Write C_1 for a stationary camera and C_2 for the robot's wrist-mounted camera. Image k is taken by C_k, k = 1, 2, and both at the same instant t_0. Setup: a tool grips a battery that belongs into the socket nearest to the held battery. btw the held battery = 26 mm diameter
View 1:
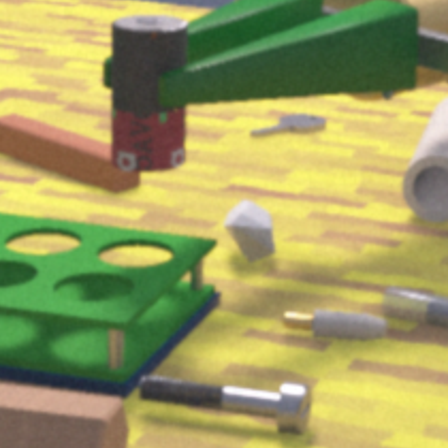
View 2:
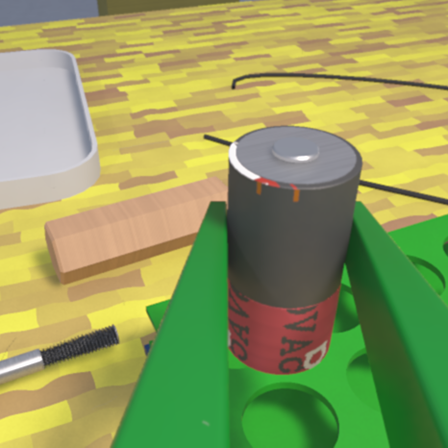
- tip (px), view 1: (148, 162)
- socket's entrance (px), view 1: (135, 252)
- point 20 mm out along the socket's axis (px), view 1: (136, 197)
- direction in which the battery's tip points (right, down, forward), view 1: [-0.03, 0.99, 0.13]
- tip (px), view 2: (276, 334)
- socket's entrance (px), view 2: (290, 421)
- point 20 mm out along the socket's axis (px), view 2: (295, 373)
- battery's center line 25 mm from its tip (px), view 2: (284, 253)
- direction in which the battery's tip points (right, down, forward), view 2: [-0.01, 0.82, 0.57]
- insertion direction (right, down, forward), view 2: [0.01, 0.82, 0.57]
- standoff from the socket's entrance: 34.1 mm
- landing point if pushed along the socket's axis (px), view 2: (269, 420)
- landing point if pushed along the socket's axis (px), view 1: (146, 256)
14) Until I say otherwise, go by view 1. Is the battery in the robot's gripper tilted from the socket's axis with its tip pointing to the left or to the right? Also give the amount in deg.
1 degree right
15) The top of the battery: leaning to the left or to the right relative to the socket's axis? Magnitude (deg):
1 degree left
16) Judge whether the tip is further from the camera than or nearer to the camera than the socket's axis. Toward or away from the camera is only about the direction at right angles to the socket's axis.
nearer
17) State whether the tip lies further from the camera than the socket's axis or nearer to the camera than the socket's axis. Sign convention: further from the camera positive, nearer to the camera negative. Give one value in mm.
-4.4
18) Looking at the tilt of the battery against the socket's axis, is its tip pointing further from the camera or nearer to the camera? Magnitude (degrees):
1 degree nearer
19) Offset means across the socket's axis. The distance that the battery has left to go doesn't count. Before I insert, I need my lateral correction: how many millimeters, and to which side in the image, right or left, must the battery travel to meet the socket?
3.7 mm, left
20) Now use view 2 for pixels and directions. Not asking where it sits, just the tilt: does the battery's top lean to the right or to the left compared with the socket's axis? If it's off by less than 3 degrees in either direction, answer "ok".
ok
